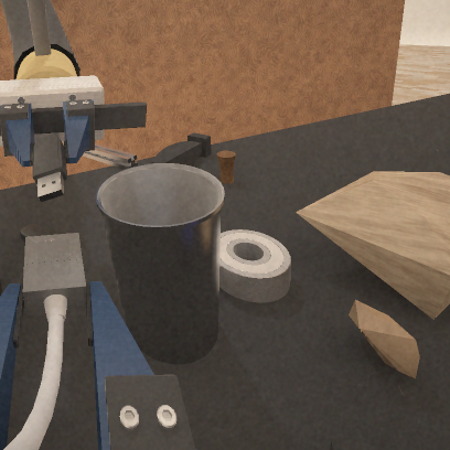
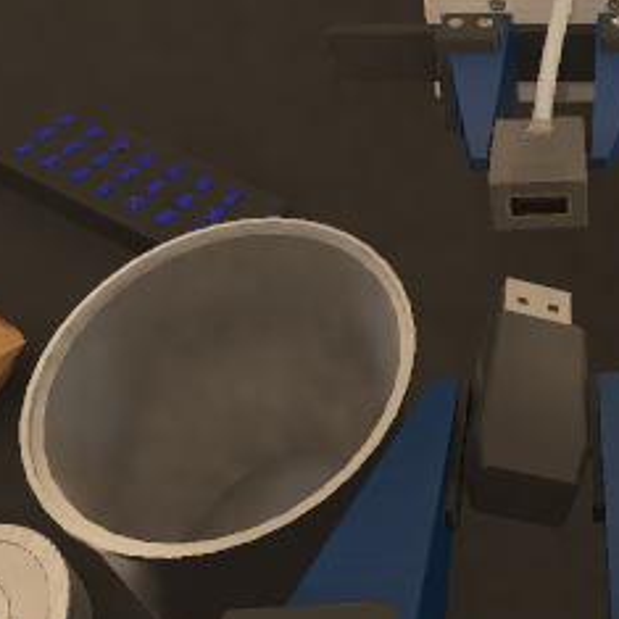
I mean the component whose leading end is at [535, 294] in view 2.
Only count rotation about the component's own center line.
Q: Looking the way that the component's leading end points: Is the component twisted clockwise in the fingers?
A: Yes

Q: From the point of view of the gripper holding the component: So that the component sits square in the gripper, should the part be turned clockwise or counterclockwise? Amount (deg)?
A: Counterclockwise, 19°

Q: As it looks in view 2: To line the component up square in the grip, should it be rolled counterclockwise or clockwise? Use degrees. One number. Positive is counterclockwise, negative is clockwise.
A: 19

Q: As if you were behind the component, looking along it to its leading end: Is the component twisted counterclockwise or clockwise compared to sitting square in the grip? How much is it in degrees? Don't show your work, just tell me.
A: Clockwise, 19°

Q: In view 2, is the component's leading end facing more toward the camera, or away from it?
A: Away

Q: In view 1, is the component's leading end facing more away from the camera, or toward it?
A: Toward
